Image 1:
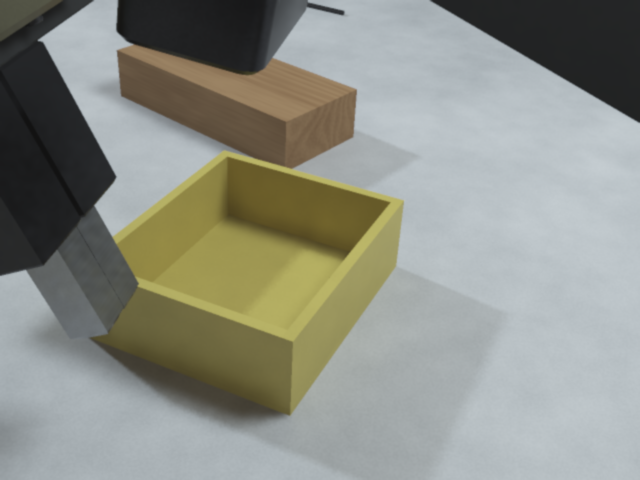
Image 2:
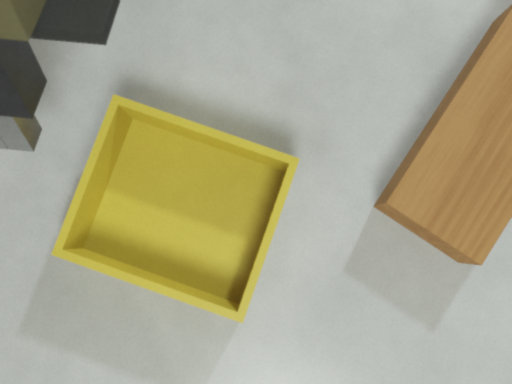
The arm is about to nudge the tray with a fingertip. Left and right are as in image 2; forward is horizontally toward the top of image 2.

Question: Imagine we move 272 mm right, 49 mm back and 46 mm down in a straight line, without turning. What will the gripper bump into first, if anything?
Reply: The tray
